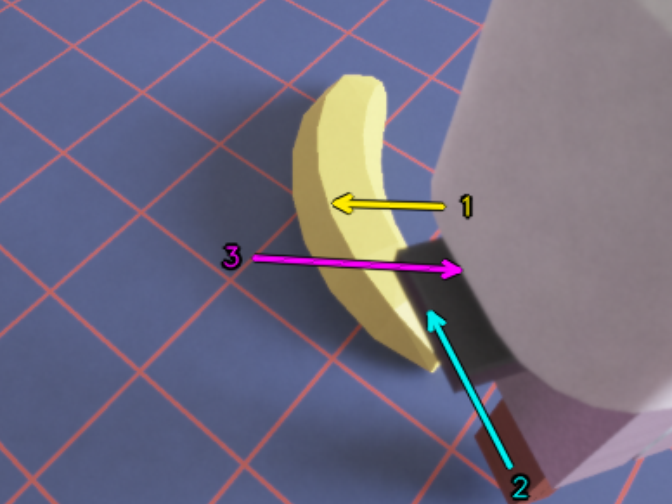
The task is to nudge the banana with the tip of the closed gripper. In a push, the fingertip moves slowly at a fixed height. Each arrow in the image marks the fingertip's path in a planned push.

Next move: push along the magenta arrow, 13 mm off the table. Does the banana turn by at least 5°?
Yes

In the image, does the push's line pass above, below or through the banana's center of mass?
Below it

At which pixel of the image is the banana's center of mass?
(353, 194)

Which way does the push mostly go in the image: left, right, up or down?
right

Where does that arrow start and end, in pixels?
From (255, 258) to (458, 270)
